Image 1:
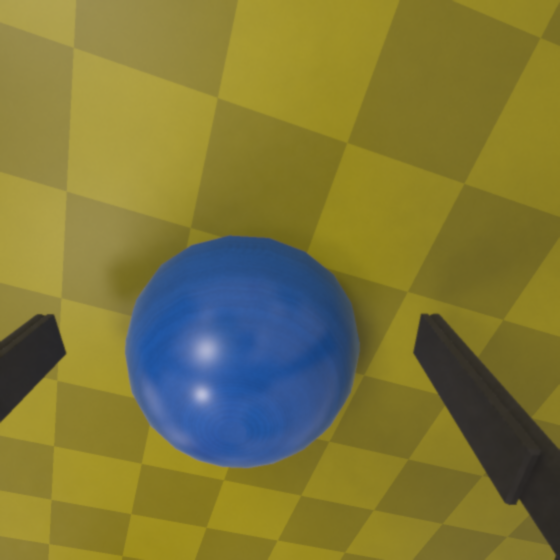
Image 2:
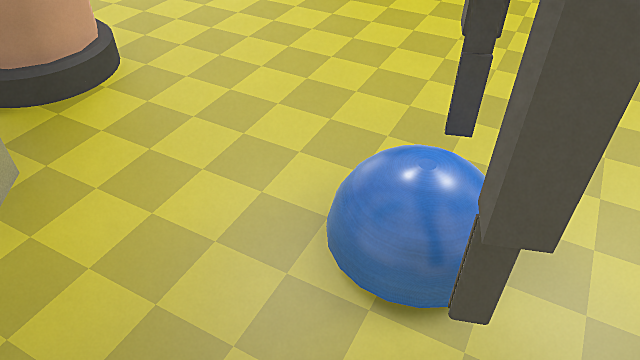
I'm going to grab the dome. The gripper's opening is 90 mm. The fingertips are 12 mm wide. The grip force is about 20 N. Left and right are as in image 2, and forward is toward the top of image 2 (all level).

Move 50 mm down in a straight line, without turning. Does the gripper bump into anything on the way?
Yes
